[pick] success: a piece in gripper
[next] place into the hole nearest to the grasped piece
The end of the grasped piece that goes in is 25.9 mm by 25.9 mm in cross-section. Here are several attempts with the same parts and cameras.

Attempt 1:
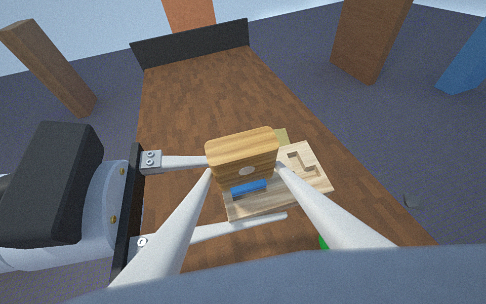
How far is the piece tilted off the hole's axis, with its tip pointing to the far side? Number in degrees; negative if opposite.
0

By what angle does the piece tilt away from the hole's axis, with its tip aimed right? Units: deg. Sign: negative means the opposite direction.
0

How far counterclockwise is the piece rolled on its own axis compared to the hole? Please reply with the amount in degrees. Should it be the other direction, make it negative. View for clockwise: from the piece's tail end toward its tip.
0
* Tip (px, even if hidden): (244, 177)
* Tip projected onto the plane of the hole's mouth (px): (245, 180)
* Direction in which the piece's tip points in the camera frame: [0.05, 0.52, 0.85]
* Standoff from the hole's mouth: 6 mm

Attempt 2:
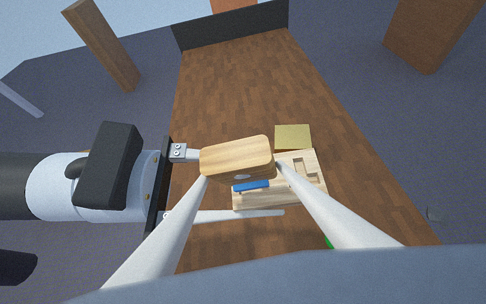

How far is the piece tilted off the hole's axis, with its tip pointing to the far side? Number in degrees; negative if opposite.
5

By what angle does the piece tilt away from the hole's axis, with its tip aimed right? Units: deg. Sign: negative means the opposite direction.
9

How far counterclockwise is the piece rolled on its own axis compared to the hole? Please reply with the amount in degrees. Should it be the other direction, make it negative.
0
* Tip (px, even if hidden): (250, 173)
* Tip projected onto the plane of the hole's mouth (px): (253, 184)
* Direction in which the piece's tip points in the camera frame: [0.25, 0.33, 0.91]

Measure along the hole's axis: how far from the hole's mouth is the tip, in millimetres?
Unclear at this size: probably 13 to 32 mm. A closer look would settle it.

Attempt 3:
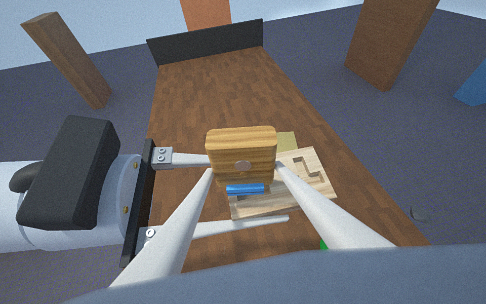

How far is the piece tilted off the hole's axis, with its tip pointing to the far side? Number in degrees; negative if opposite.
-10

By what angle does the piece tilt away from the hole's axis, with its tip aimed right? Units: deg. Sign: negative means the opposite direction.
1

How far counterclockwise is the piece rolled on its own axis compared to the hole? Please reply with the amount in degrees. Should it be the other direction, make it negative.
-9
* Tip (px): (245, 180)
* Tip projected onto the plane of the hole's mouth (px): (245, 186)
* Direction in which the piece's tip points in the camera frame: [0.07, 0.67, 0.74]
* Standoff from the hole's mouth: 12 mm

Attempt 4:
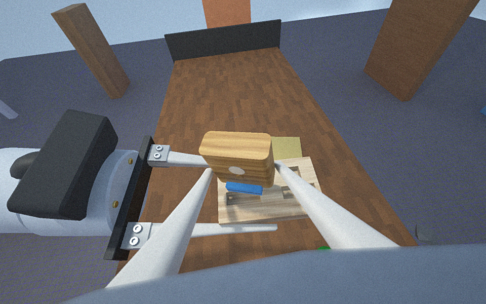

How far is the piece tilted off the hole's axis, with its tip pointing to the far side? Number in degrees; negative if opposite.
-2

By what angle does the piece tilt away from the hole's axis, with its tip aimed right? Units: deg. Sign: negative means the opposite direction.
9

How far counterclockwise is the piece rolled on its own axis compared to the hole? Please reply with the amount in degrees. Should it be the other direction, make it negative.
-18
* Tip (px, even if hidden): (248, 177)
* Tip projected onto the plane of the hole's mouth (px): (248, 184)
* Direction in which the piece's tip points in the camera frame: [0.20, 0.53, 0.82]
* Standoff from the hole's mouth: 13 mm

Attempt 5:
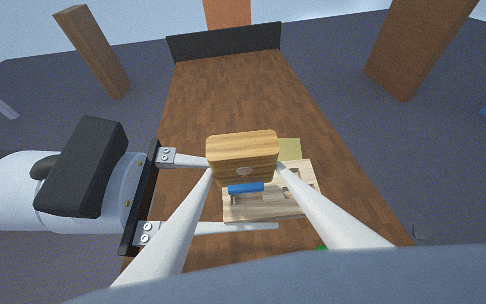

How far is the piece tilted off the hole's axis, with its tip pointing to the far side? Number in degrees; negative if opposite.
0

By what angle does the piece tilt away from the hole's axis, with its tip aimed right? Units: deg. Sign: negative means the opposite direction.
0

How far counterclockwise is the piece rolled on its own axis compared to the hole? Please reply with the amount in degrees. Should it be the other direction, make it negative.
0
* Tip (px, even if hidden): (244, 177)
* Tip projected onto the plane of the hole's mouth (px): (245, 187)
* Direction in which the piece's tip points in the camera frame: [0.04, 0.52, 0.85]
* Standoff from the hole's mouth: 22 mm

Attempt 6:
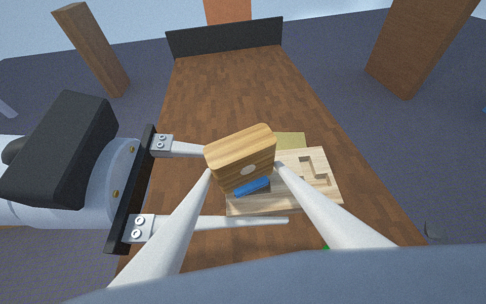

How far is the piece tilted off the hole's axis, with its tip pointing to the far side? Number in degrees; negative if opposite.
0

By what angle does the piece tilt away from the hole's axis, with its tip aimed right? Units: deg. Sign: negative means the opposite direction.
3

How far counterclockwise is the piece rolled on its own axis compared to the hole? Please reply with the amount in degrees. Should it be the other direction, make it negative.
18
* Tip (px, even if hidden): (245, 177)
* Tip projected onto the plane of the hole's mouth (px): (245, 177)
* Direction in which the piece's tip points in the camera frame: [0.09, 0.52, 0.85]
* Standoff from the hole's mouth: 1 mm
